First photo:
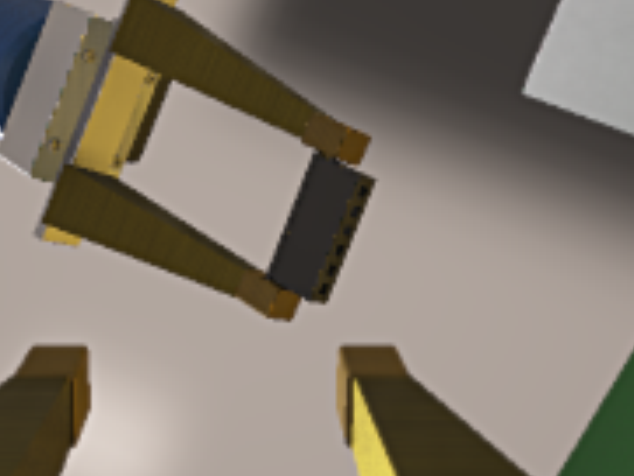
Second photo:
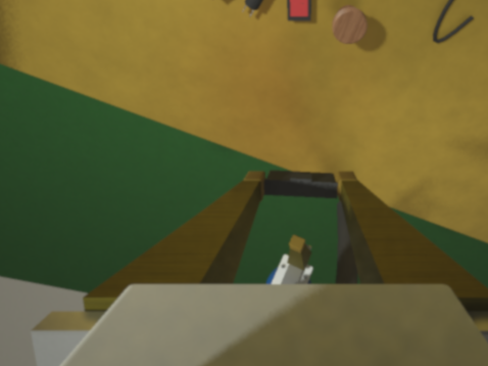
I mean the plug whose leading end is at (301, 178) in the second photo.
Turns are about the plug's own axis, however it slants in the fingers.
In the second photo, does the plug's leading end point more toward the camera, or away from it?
away
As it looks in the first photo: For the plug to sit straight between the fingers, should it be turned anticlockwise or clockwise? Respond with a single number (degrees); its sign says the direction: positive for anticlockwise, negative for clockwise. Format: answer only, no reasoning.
-3
